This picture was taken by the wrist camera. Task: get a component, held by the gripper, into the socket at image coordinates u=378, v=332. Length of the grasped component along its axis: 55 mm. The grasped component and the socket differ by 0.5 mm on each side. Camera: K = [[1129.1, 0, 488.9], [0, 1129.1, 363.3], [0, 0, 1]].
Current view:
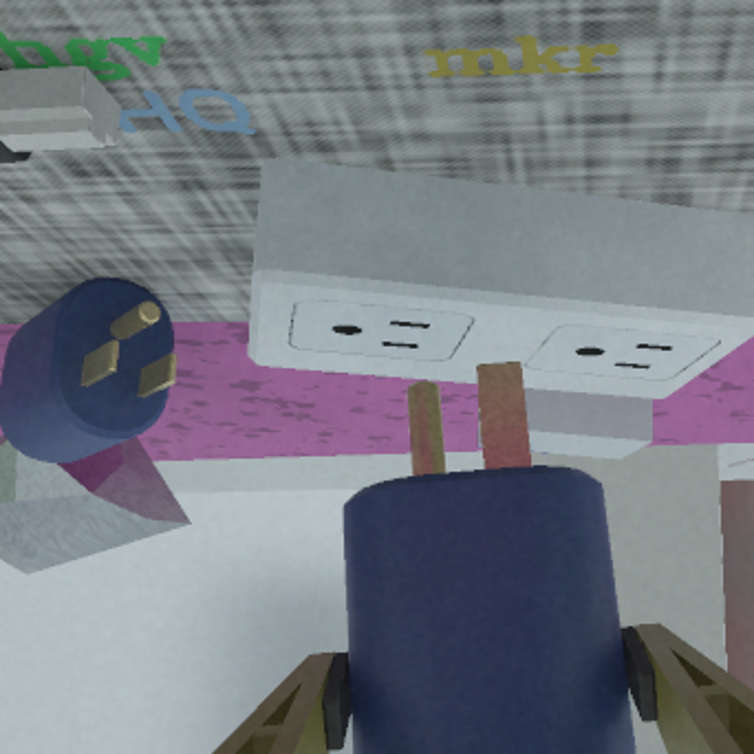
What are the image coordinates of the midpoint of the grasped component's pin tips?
[463, 381]
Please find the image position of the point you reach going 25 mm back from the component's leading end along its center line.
[477, 552]
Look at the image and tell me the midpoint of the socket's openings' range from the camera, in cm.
21.5 cm
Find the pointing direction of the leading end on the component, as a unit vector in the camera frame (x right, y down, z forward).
[-0.09, -0.93, 0.34]
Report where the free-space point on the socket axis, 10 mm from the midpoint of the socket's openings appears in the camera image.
[375, 383]
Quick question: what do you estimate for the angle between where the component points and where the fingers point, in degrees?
64
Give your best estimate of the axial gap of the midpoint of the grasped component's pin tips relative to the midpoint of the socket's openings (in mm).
22.4
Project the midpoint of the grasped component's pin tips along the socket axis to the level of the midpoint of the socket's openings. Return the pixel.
[467, 239]
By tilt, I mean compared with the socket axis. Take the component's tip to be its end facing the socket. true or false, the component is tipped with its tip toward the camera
false
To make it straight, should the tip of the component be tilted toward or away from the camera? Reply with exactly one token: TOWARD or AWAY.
TOWARD
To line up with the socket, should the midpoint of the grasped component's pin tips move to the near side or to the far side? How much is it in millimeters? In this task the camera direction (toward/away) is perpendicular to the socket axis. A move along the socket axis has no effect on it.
46.3 mm to the far side
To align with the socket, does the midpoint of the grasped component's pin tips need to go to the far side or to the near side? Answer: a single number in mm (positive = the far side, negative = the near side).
46.3
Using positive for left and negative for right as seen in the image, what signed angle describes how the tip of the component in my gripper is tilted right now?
6°
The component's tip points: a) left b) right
a
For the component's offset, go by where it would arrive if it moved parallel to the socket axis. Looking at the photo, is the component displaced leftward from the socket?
No
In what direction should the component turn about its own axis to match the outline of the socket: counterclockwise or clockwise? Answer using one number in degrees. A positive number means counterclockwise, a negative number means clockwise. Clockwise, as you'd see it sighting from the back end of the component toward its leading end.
-13
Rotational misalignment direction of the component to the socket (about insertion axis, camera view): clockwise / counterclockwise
counterclockwise
